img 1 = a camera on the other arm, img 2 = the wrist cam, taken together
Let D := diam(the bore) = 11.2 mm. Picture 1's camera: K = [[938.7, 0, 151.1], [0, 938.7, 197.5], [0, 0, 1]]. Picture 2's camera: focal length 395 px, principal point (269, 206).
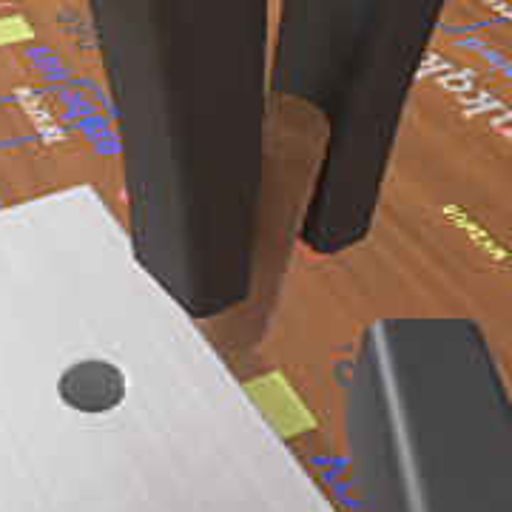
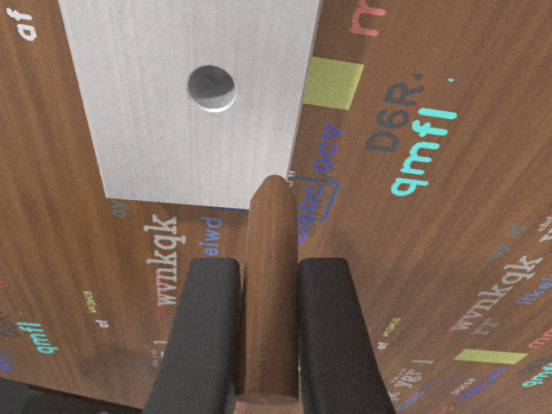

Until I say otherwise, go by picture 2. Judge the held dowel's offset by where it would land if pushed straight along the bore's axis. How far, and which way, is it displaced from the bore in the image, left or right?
16.5 mm right
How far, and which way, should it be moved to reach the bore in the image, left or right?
16.5 mm left
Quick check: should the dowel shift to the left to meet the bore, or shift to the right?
It should shift to the left.
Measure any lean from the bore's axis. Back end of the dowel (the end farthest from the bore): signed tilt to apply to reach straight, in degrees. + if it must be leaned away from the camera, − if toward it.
-10°
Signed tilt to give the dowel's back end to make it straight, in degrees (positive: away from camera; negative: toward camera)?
-10°
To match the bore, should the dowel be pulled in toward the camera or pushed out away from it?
Pulled in
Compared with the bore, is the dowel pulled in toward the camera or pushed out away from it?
Pushed out
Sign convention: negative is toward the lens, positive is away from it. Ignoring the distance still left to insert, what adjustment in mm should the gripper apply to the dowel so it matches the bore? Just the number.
-13.5
